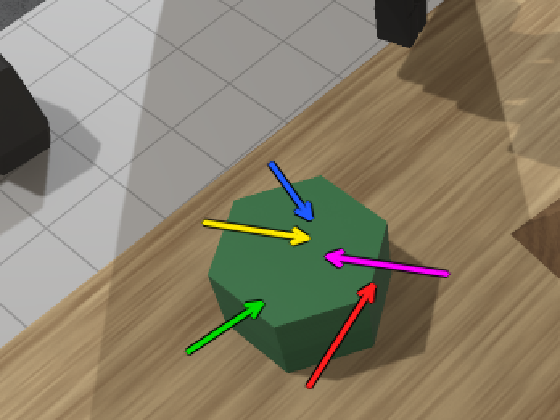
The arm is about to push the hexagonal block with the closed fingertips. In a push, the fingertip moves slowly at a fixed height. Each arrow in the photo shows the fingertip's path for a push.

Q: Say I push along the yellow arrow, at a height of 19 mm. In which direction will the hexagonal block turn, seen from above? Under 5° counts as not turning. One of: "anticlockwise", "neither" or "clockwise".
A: clockwise
